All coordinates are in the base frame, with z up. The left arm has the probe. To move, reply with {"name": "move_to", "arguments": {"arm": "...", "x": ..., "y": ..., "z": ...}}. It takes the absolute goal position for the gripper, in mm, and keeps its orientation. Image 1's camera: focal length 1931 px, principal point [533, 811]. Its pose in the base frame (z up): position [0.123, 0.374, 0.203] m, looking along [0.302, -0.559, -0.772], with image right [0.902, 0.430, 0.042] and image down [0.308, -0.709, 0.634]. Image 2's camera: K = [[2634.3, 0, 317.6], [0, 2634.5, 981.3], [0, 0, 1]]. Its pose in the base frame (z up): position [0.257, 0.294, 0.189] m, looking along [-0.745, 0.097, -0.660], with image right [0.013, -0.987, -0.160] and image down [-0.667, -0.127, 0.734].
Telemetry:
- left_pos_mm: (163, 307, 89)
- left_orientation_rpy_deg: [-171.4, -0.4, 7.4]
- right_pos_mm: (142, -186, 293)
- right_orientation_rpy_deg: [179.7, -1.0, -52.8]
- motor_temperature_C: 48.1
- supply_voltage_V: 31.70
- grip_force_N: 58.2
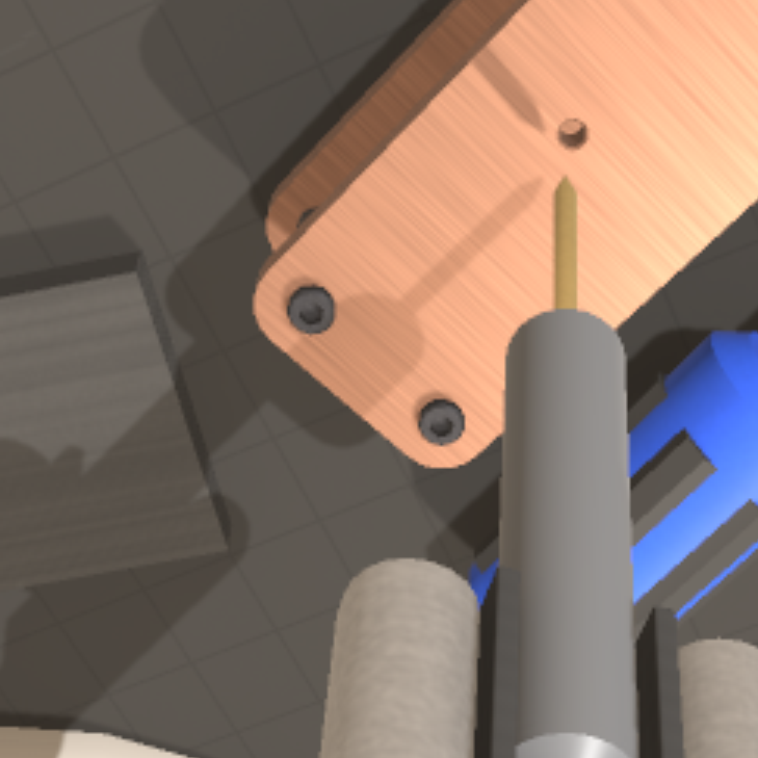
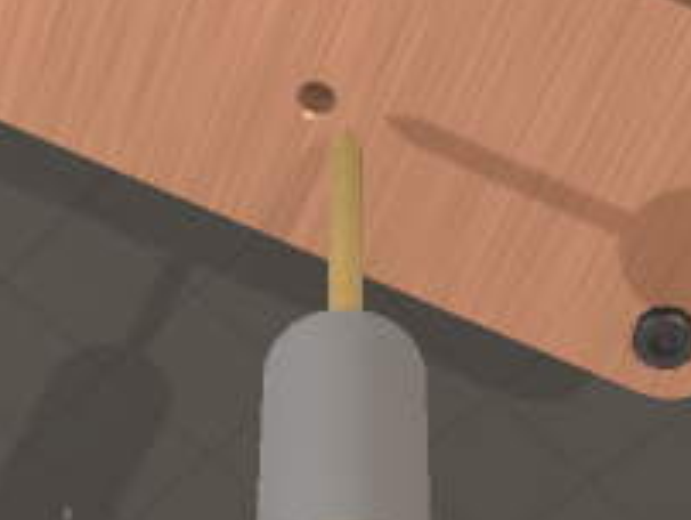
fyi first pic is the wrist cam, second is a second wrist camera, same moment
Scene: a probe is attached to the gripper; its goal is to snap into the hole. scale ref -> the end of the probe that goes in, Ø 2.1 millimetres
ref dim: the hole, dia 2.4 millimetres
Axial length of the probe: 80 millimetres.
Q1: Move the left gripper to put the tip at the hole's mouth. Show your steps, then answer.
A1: Now at (163, 307, 89)
Move by (0, 3, -4)
x: 163 + 0 = 163
y: 307 + 3 = 310
z: 89 - 4 = 85
=> {"name": "move_to", "arguments": {"arm": "left", "x": 163, "y": 310, "z": 85}}

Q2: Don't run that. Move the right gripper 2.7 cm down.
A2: {"name": "move_to", "arguments": {"arm": "right", "x": 142, "y": -186, "z": 266}}
